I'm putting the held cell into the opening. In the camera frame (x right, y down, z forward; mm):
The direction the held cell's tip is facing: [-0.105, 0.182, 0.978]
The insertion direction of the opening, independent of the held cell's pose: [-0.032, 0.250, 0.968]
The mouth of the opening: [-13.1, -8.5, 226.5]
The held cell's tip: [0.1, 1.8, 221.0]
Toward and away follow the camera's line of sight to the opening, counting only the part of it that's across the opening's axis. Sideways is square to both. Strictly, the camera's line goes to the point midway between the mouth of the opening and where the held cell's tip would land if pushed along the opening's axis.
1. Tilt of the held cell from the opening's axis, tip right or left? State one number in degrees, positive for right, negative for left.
-4
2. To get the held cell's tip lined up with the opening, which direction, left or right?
Left
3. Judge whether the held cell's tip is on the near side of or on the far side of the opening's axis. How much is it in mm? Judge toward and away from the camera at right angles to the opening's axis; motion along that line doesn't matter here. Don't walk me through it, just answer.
11.3 mm to the near side
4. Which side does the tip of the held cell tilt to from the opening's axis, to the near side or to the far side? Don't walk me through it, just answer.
Far side
